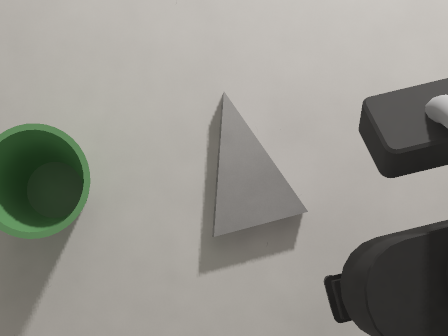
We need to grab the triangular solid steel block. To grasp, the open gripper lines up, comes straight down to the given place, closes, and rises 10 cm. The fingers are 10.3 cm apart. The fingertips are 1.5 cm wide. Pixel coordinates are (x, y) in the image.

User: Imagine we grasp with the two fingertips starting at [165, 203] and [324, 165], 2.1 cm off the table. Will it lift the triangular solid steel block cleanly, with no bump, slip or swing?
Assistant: No
